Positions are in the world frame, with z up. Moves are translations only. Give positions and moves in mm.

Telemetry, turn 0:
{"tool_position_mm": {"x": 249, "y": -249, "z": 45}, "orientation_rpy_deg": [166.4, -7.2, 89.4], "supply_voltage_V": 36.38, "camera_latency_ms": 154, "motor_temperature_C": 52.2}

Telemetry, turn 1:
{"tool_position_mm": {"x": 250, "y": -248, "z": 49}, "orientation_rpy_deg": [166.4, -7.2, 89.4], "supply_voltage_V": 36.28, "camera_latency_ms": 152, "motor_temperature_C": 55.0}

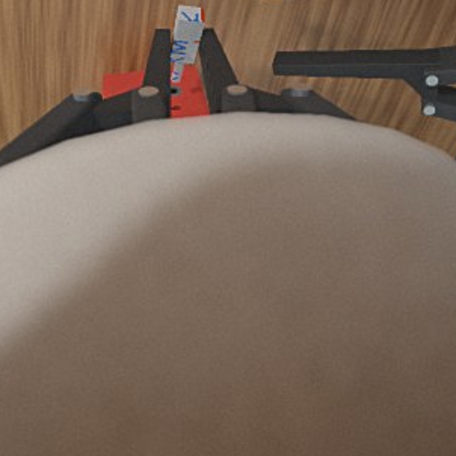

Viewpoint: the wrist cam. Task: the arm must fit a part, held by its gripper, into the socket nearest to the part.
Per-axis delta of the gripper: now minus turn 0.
{"x": 1, "y": 1, "z": 4}

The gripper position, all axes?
{"x": 250, "y": -248, "z": 49}

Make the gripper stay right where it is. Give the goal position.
{"x": 250, "y": -248, "z": 49}
